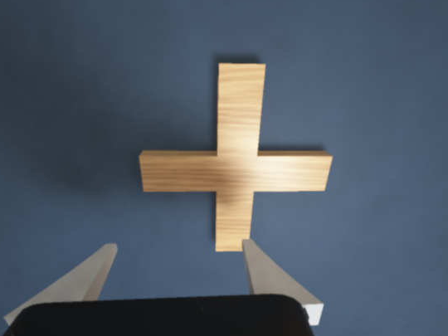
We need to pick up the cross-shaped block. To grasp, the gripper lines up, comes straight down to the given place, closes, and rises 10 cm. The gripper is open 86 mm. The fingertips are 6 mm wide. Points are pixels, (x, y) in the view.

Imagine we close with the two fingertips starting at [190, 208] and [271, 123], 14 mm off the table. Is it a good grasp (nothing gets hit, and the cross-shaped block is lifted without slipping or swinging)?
No
